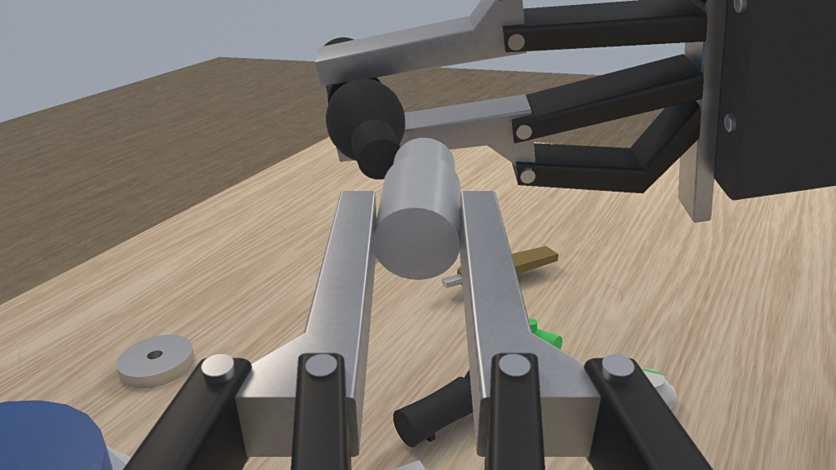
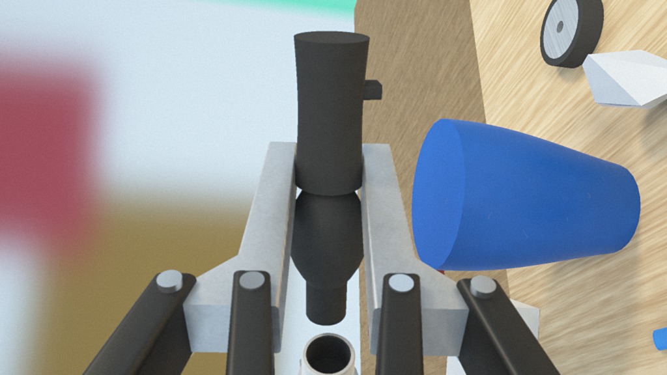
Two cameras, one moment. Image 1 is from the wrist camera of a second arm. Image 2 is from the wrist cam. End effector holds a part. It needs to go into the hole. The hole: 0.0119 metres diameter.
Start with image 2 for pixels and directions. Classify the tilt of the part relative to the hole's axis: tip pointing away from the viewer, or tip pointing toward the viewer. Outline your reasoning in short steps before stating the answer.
Tip at [325, 313]
50 mm back along its center line: [329, 151]
If it were straight, that would be at [328, 178]
The difference has a component of 32.8 px away from the viewer
At about 2.46 px/mm, that's 32.8 / 2.46 = 13.3 mm
Its rear end leans asin(13.3 / 50) = 15° that way, so its tip points toward the viewer
Answer: toward
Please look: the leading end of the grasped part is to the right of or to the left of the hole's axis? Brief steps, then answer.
Tip at [325, 313], hole at [328, 354]
Gap along the axis ≈ 3.5 mm
Pushed straight in, it lands at [325, 321]
Its miss has a component of 3.4 px to the left
Scale that way ≈ 3.51 px/mm
Offset = 3.4 / 3.51 = 1.0 mm
Answer: left
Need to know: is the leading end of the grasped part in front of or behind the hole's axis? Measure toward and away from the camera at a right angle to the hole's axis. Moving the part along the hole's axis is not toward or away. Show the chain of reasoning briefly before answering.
Image 2: tip at [325, 313], hole at [328, 354]
Image 1: tip at [380, 159], hole at [424, 164]
Let g be the gap along the axis, d the offset away from image 2's camera, and s the offset to the right in image 2
s ≈ -1.0 mm
In image 2 it looks 11.1 mm out along the axis: 0.57 g + 0.82 d = 11.1
In image 1 it looks -11.0 mm across the axis (right is positive): -0.97 d + 0.25 s = -11.0
Solving: g = 3.5 mm, d = 11.1 mm
Answer: behind
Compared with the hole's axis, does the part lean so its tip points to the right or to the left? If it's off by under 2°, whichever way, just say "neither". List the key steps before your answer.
Tip at [325, 313]
50 mm back along its center line: [329, 151]
If it were straight, that would be at [328, 178]
The difference has a component of 0.1 px to the right
At about 4.1 px/mm, that's 0.1 / 4.1 = 0.0 mm
Its rear end leans asin(0.0 / 50) = 0° that way
Answer: neither
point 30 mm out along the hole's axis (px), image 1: [429, 113]
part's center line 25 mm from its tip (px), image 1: [366, 122]
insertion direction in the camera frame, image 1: [-0.06, 0.56, -0.83]
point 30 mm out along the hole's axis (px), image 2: [330, 281]
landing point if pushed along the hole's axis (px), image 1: [379, 166]
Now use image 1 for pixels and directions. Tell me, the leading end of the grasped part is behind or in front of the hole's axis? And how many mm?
2.5 mm behind
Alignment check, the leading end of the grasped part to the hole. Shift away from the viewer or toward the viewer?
toward
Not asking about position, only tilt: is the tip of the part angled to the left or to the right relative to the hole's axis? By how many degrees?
15° right
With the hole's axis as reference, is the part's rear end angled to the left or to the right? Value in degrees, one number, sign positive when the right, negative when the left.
-15
